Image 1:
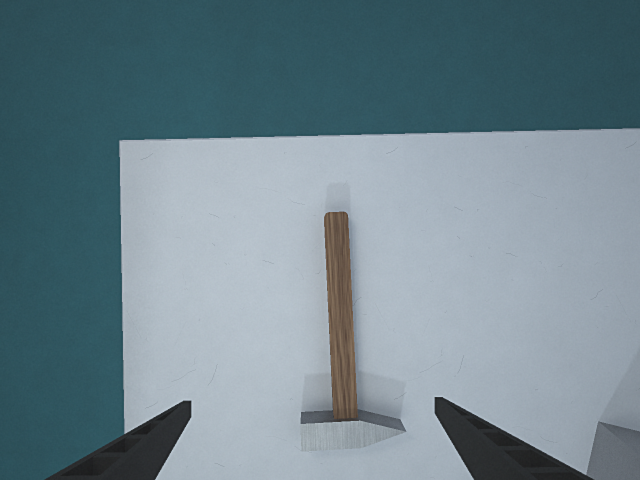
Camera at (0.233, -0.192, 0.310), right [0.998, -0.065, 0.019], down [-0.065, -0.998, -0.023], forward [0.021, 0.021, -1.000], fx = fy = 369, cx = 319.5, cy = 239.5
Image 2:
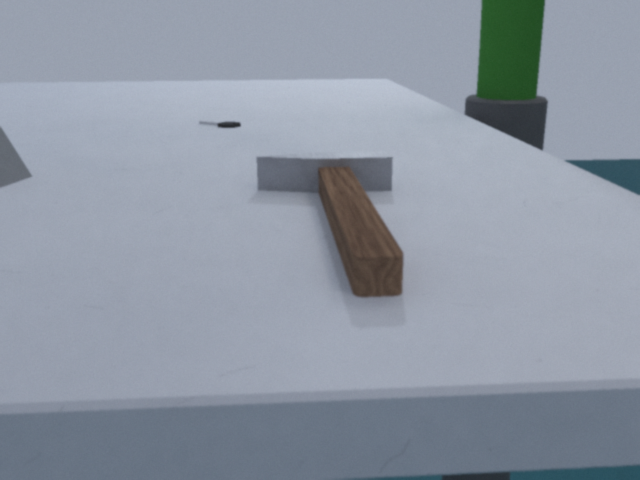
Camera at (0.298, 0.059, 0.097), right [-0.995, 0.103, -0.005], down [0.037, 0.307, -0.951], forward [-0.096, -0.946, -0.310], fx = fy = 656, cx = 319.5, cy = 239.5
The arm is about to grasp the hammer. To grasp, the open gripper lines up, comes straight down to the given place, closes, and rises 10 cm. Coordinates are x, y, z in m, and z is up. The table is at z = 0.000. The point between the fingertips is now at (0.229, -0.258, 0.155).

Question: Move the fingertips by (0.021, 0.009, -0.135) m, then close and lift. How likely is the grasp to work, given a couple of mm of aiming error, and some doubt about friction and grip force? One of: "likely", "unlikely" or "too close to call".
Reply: unlikely
